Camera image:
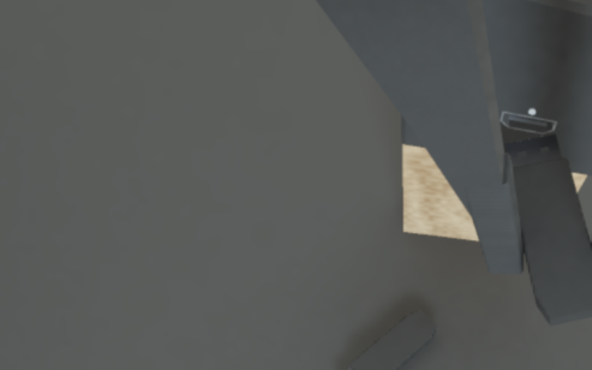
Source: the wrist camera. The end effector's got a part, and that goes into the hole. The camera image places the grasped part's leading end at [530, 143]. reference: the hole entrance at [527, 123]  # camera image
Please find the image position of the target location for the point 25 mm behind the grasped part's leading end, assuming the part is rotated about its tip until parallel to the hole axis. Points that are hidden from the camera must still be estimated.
[528, 224]
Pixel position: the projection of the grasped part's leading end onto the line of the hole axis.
[527, 153]
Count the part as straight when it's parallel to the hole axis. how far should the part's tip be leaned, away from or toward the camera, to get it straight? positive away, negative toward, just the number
+3°
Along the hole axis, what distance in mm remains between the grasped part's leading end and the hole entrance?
10.1 mm
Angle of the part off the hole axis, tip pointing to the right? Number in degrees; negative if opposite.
-13
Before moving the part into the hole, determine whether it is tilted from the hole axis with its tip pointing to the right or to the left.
Left
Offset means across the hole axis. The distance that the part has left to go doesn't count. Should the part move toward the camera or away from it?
away
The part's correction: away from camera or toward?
Away from the camera.
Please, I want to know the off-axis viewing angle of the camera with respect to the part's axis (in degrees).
56 deg
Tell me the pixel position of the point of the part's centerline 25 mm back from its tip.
[550, 225]
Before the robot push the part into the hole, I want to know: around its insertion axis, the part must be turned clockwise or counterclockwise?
Clockwise
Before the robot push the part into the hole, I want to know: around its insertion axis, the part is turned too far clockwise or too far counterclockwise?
Too far counterclockwise
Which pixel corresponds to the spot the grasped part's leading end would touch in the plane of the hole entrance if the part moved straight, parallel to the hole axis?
[531, 113]
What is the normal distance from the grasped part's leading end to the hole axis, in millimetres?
4.5 mm
